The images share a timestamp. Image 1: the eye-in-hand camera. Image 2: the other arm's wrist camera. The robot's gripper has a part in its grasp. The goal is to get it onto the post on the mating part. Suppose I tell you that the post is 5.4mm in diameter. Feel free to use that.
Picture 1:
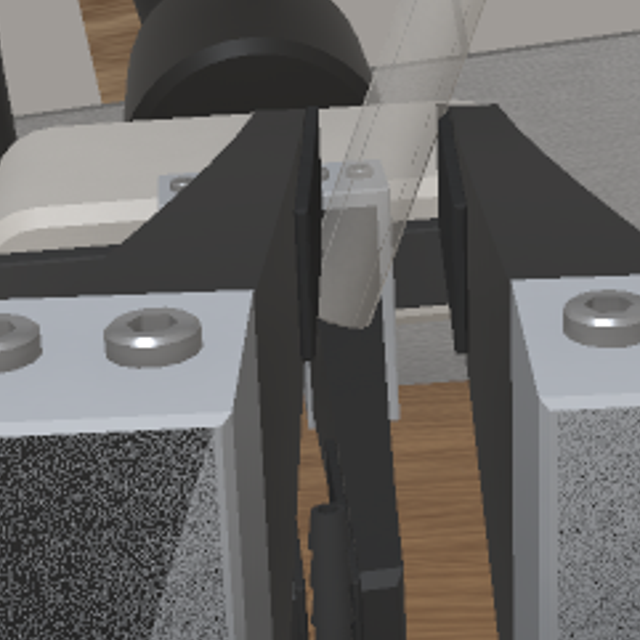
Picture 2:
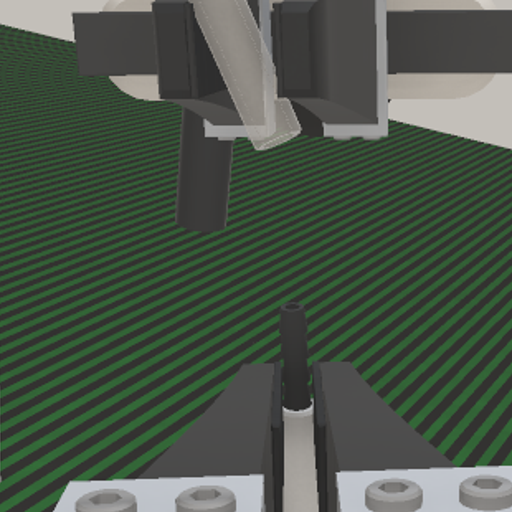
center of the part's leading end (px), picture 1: (331, 313)
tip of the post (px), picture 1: (327, 509)
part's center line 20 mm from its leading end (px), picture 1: (389, 152)
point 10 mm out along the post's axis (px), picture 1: (324, 432)
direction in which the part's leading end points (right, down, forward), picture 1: [-0.35, 0.93, 0.15]
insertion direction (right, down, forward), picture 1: [0.01, 0.98, 0.18]
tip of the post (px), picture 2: (292, 306)
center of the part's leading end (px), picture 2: (278, 140)
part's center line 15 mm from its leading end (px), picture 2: (243, 59)
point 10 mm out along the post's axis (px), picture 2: (289, 254)
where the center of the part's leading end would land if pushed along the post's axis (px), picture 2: (287, 286)
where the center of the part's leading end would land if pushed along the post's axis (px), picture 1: (341, 540)
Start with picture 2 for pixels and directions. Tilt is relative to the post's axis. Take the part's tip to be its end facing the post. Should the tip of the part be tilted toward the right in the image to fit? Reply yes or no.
no
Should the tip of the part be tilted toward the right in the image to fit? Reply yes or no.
no
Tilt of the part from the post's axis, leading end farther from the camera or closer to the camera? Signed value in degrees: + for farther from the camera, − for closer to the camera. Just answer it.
-4
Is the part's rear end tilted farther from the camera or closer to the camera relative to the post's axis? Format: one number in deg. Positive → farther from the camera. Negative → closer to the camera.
+4
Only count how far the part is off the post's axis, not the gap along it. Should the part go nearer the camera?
Yes
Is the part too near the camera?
No
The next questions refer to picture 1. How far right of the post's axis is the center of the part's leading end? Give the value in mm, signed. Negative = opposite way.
+1.5
